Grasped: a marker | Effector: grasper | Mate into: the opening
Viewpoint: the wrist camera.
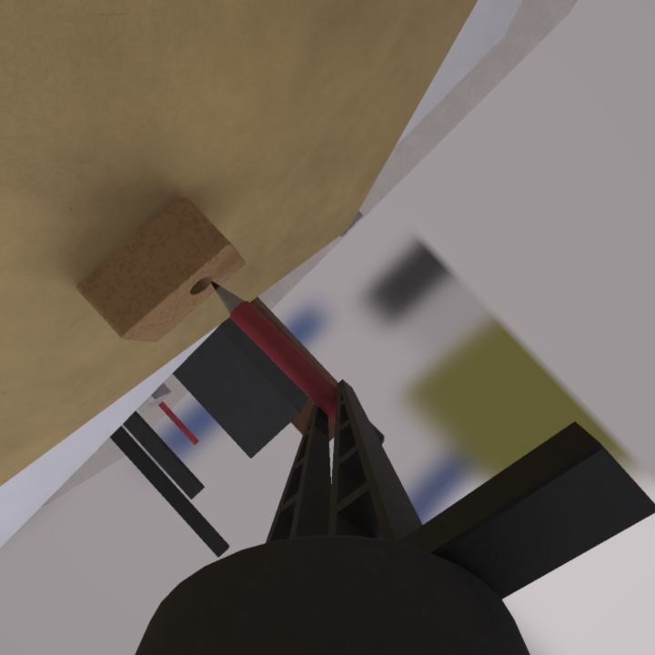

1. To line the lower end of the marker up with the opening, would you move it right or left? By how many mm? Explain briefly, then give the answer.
Leading end at [211, 282], opening at [201, 285]
Gap along the axis ≈ 1.9 mm
Pushed straight in, it lands at [209, 279]
Its miss has a component of 10.0 px right
Scale that way ≈ 2.07 px/mm
Offset = 10.0 / 2.07 = 4.8 mm
So: Left, 4.8 mm

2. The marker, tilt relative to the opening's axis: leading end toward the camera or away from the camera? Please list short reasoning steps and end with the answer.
If it were straight, the marker would be seen about 68° from end-on
It's seen about 63° from end-on
Its back end leans 68 - 63 = 5° toward the camera, so its leading end points away from the camera
So: Away

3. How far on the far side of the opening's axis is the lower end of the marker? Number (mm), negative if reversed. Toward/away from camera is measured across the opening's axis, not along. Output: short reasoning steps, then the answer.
Leading end at [211, 282], opening at [201, 285]
Gap along the axis ≈ 1.9 mm
Pushed straight in, it lands at [209, 279]
Its miss has a component of 0.2 px away from the camera
Scale that way ≈ 0.82 px/mm
Offset = 0.2 / 0.82 = 0.2 mm
So: 0.2

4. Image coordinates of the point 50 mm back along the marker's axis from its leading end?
[282, 352]

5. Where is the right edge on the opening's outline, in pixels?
[211, 277]

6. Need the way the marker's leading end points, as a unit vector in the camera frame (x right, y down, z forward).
[-0.72, -0.69, 0.11]

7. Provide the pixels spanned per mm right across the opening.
2.1

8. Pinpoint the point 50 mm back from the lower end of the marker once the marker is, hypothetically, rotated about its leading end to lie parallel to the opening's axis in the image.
[280, 355]
